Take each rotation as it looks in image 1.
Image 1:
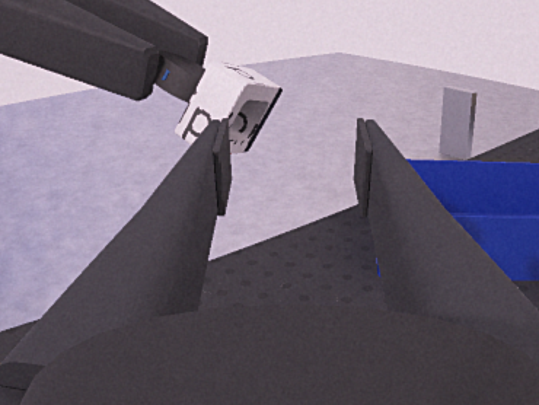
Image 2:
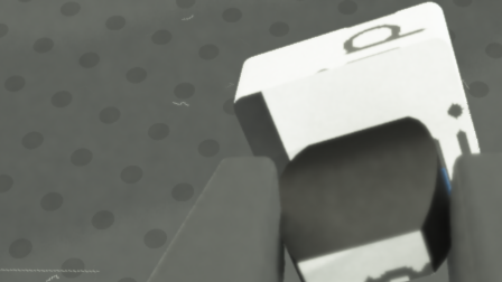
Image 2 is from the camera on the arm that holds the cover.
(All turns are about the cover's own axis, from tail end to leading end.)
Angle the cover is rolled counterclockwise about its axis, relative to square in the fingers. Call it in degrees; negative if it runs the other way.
-16.7
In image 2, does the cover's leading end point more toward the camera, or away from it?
away
